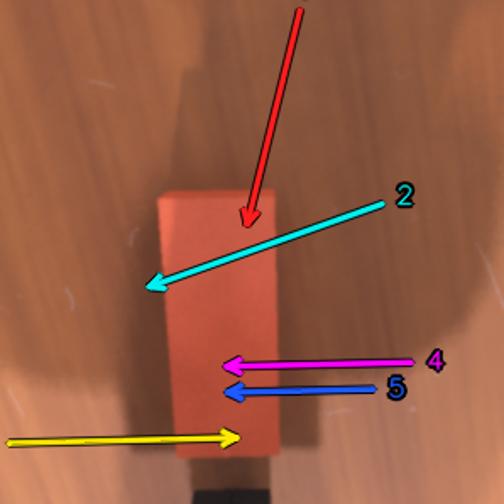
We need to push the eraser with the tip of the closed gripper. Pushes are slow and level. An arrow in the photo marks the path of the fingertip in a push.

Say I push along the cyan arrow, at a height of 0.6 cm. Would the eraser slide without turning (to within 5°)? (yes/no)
no
